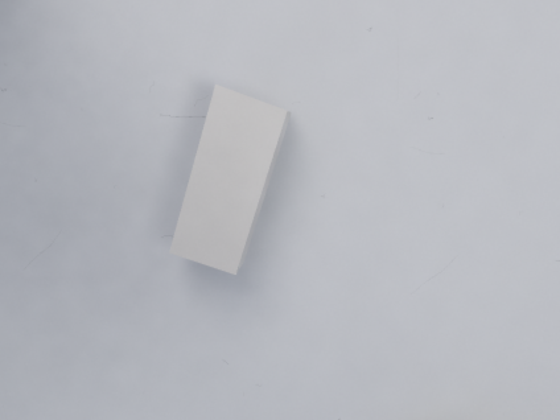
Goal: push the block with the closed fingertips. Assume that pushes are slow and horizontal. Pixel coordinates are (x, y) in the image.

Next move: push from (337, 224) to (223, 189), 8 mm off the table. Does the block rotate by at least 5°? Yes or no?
Yes
